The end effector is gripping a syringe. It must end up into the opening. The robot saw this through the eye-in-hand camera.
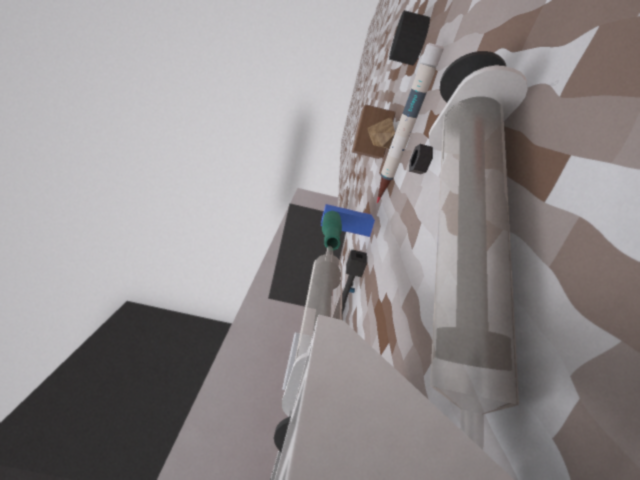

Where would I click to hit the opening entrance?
(332, 243)

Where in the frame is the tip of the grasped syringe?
(329, 248)

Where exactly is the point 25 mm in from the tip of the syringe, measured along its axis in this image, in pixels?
(327, 269)

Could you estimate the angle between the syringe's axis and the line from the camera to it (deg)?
27°

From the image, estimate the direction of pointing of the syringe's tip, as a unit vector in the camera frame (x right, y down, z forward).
[0.08, -0.42, 0.90]

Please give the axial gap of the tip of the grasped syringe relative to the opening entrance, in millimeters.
2.8 mm

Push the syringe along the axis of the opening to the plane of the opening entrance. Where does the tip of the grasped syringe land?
(329, 247)

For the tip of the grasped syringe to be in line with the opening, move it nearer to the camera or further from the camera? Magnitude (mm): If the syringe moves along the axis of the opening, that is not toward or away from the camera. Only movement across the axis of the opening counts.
nearer, 2.9 mm

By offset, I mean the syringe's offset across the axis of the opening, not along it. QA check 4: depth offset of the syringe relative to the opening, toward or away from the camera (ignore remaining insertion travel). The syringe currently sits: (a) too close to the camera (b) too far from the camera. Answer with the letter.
b

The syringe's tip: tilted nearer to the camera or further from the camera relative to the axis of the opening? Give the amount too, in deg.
nearer, 8°

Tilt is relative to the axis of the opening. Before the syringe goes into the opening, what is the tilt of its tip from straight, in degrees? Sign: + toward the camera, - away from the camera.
+8°

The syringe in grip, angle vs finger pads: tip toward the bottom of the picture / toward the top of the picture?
up
